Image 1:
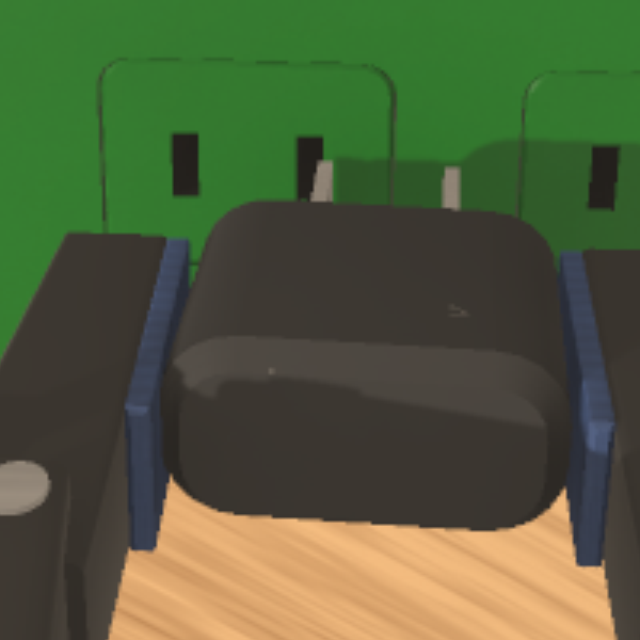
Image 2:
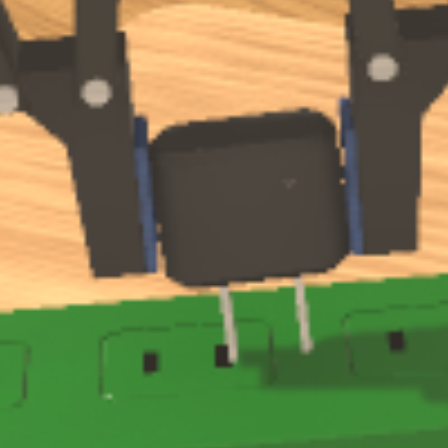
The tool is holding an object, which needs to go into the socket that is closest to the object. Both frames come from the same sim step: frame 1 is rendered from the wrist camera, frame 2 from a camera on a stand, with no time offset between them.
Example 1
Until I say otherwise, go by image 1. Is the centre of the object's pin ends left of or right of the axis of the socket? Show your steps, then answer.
Tip at (388,190), socket at (247,166)
Gap along the axis ≈ 1.4 mm
Pushed straight in, it lands at (388,183)
Its miss has a component of 142.0 px right
Scale that way ≈ 9.74 px/mm
Offset = 142.0 / 9.74 = 14.6 mm
Final answer: Right
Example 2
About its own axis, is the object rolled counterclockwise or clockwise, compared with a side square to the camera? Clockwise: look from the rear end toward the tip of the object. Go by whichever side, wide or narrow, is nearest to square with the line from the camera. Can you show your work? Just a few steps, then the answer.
Across its tip, its midline runs from (318,186) to (457,194)
Square to the camera, that would run from (318,183) to (457,198)
So it's rolled about 4° counterclockwise
Final answer: Counterclockwise
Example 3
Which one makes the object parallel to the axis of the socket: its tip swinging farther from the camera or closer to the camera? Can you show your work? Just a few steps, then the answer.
If it were straight, the object would be seen about 31° from end-on
It's seen about 29° from end-on
Its rear end leans 31 - 29 = 2° closer to the camera, so its tip points farther from the camera
Final answer: Closer
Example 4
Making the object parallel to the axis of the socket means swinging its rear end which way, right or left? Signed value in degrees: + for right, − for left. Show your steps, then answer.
Tip at (388,190)
30 mm back along its center line: (370,364)
If it were straight, that would be at (385,377)
The difference has a component of 16.5 px left
At about 11.97 px/mm, that's 16.5 / 11.97 = 1.4 mm
Its rear end leans asin(1.4 / 30) = 3° that way, so its tip points right
Final answer: +3
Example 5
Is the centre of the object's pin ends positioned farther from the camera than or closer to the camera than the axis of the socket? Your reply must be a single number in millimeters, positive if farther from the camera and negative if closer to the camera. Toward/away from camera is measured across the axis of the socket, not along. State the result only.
+0.3
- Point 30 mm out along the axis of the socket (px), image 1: (214,347)
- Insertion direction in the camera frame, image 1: [0.03, -0.36, 0.93]
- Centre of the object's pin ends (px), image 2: (270,348)
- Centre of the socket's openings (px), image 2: (186,359)
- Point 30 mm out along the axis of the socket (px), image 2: (171,204)
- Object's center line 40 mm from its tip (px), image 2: (241,137)
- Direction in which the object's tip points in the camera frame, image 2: [0.12, 0.92, 0.36]
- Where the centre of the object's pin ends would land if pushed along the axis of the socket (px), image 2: (270,356)
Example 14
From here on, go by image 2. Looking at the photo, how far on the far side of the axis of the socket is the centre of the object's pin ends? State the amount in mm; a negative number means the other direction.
-1.6
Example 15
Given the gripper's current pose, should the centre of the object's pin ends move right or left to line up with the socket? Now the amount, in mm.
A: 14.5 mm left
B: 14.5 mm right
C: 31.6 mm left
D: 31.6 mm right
A
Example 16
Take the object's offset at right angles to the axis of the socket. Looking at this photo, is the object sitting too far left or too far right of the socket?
It's sitting too far right.
